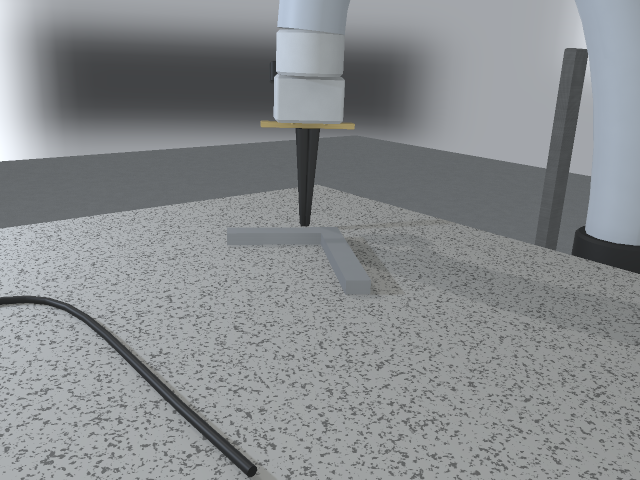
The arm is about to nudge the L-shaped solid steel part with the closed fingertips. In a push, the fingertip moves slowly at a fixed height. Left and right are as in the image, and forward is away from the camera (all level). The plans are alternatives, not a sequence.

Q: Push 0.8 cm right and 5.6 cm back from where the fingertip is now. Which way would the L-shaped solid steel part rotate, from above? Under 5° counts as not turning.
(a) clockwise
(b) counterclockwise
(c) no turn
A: c

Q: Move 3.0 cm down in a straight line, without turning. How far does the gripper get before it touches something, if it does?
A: About 0.6 cm

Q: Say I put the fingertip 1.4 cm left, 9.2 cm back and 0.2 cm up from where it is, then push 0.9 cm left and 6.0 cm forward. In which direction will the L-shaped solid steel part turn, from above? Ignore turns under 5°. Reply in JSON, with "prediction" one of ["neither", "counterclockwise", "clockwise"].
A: {"prediction": "clockwise"}

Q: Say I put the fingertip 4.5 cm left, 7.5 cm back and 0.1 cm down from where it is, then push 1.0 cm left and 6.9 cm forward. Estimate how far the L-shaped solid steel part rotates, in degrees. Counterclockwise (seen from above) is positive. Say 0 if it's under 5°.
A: -27

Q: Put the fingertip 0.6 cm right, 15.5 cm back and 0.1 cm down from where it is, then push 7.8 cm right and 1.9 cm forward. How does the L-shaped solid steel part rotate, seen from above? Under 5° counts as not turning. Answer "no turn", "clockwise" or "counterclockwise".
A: counterclockwise

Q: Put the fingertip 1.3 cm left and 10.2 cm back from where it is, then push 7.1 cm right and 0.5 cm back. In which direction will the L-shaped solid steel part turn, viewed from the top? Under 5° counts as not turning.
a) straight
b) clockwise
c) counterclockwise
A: c

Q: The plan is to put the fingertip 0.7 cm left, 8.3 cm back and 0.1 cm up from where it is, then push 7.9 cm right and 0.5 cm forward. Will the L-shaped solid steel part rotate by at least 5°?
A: No

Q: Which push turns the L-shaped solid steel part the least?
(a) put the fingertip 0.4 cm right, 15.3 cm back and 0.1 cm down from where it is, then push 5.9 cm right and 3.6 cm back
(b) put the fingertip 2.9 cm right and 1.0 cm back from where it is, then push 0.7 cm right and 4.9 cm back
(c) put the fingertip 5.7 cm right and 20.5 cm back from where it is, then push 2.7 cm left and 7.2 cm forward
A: (c)

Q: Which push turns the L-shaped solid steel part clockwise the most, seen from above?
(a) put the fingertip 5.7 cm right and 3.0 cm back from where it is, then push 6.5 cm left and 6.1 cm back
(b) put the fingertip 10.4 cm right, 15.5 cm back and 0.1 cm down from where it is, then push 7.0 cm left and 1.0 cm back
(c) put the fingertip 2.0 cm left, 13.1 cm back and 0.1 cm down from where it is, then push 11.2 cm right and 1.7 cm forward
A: (b)

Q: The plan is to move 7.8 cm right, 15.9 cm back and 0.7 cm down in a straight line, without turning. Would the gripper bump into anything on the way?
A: Yes.
